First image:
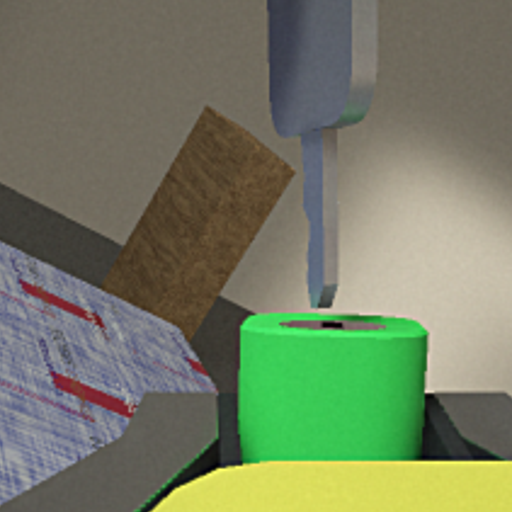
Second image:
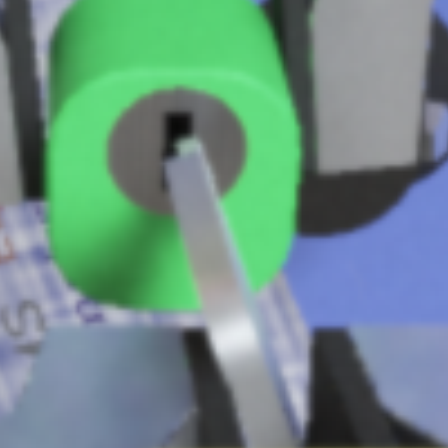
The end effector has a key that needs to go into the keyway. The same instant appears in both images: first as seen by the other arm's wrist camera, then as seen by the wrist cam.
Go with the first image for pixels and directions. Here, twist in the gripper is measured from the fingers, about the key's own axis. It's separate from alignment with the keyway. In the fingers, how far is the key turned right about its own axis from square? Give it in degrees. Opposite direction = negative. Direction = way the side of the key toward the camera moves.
+21
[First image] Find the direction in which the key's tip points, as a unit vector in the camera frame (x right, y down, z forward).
[0.04, 0.98, 0.20]
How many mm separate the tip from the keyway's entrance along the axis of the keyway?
2.1 mm
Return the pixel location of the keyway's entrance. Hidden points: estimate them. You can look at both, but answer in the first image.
(332, 325)
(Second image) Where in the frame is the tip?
(194, 158)
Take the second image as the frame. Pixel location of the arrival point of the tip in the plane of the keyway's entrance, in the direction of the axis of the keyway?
(193, 148)
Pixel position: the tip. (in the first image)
(320, 307)
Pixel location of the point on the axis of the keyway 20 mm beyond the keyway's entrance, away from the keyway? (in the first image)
(340, 157)
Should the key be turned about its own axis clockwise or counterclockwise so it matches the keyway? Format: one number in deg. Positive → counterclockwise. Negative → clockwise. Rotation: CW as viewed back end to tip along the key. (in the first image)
-21
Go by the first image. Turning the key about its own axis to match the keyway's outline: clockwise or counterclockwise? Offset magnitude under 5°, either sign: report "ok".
clockwise
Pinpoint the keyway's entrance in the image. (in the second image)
(176, 152)
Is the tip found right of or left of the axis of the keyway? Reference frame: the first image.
left
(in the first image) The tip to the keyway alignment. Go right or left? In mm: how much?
right, 1.5 mm
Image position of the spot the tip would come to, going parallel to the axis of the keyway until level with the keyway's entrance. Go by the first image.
(320, 325)
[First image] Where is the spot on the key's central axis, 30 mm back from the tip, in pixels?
(317, 50)
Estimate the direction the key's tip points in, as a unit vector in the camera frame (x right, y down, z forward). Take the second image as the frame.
[-0.05, -0.55, 0.83]
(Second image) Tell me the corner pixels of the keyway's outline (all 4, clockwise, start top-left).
(164, 112), (192, 112), (188, 191), (160, 190)
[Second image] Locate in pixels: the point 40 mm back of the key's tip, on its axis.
(264, 403)
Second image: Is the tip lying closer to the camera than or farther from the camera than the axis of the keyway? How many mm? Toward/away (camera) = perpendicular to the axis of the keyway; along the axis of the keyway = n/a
closer, 0.1 mm
